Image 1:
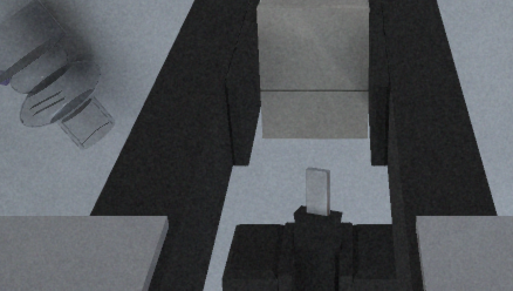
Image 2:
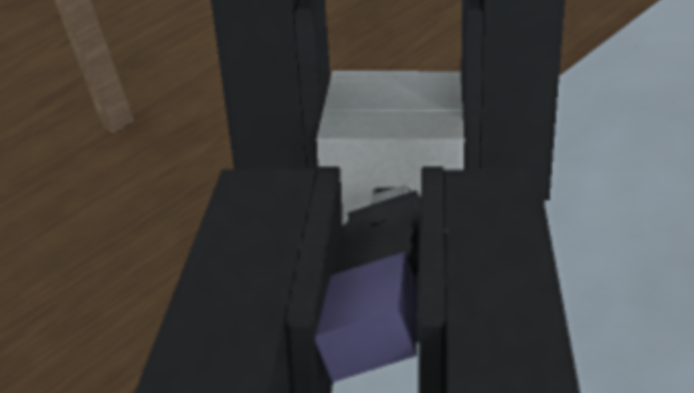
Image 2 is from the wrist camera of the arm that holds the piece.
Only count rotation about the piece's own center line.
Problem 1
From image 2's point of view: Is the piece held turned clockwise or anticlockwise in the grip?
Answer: Anticlockwise
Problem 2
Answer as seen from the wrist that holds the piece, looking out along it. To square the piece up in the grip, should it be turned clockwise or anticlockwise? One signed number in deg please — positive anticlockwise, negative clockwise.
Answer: -19
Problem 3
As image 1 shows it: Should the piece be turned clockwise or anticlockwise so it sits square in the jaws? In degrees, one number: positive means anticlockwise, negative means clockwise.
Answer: 19
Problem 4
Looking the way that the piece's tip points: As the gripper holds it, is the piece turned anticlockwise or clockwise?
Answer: Anticlockwise
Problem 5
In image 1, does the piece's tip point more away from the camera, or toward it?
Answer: Toward
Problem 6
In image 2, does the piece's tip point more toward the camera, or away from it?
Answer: Away
